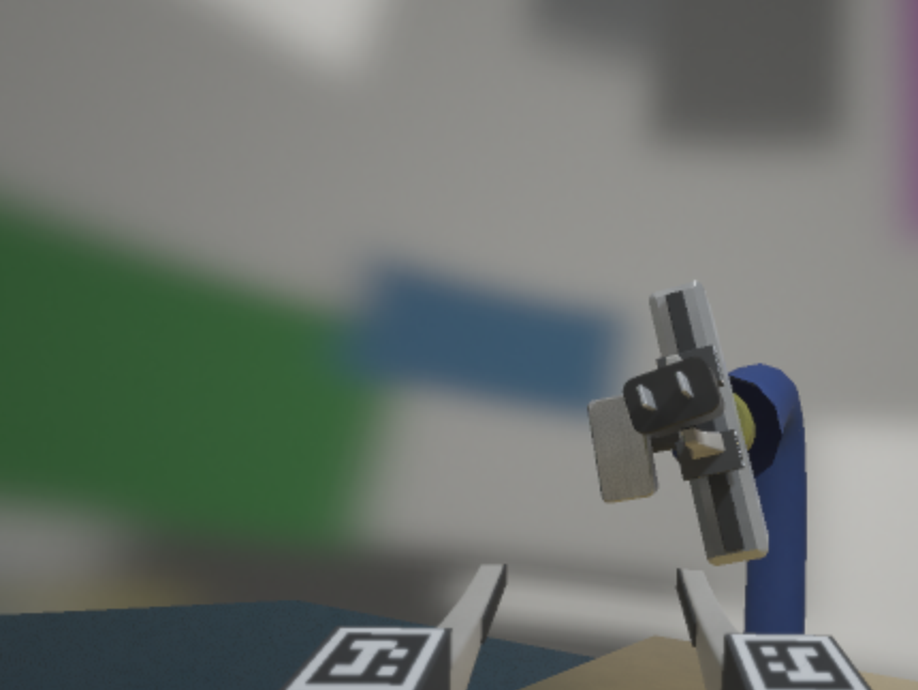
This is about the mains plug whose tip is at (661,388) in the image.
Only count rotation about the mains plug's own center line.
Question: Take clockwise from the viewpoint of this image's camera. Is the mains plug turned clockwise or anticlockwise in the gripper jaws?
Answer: Anticlockwise

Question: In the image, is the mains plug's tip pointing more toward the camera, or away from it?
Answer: Toward
